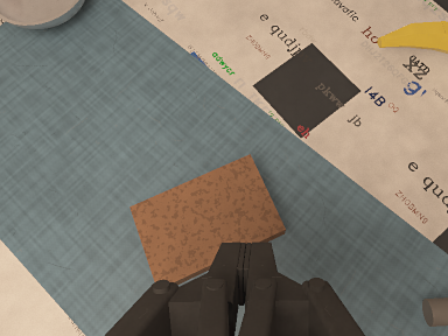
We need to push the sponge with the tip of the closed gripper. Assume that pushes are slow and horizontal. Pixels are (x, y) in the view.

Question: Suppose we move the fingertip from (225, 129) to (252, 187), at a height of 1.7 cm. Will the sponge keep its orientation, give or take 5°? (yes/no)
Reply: no
